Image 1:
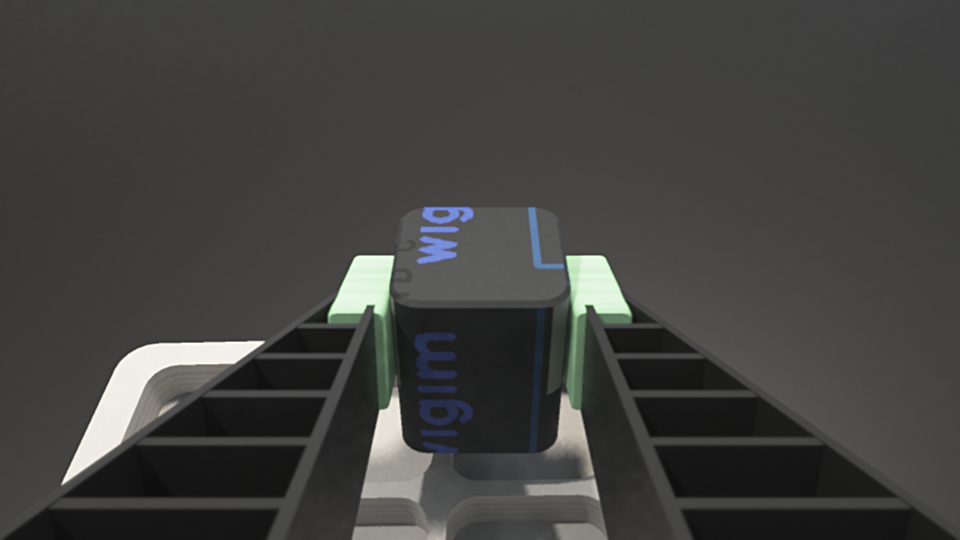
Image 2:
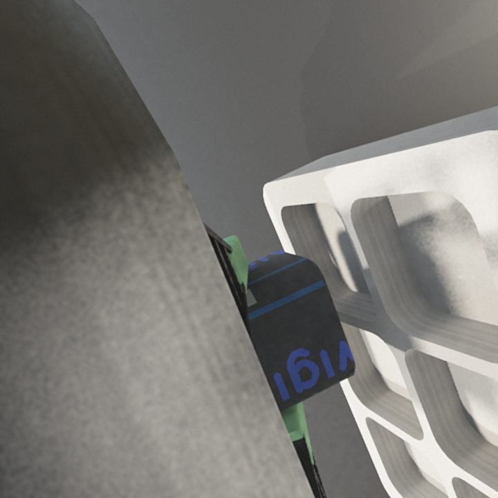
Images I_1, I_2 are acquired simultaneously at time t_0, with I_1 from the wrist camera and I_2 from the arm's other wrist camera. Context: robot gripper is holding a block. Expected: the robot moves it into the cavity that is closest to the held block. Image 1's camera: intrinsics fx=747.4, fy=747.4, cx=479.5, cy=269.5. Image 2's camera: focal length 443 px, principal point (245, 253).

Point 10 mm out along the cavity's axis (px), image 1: (524, 388)
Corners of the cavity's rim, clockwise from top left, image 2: (275, 206), (334, 200), (383, 326), (316, 304)

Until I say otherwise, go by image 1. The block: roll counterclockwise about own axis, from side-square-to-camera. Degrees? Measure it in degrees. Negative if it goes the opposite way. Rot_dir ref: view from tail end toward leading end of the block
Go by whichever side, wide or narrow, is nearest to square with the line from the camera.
0
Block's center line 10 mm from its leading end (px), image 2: (284, 321)
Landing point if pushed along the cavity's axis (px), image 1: (481, 420)

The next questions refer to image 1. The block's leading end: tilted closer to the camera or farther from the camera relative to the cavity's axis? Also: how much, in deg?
7° closer

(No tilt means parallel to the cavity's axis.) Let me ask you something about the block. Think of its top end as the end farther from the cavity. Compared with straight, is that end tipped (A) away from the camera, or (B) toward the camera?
A
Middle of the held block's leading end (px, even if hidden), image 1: (480, 398)
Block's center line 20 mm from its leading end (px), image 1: (480, 332)
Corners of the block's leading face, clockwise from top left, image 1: (415, 350), (544, 350), (555, 452), (404, 452)
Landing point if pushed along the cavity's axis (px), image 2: (339, 292)
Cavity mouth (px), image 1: (525, 414)

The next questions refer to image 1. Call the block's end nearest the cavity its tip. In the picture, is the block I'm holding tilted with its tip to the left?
Yes

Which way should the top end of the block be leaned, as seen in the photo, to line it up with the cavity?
Left
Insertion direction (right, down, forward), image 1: [0.04, 0.73, 0.68]

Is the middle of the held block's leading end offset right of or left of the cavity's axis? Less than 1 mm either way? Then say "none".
Left

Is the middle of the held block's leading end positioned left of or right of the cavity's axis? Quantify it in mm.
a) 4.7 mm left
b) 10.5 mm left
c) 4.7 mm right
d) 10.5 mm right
b

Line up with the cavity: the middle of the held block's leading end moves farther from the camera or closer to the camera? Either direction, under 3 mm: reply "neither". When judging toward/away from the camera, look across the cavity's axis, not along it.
neither

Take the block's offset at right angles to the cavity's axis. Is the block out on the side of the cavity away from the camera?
No
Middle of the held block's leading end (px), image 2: (315, 306)
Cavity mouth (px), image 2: (323, 260)
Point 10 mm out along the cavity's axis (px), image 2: (295, 276)
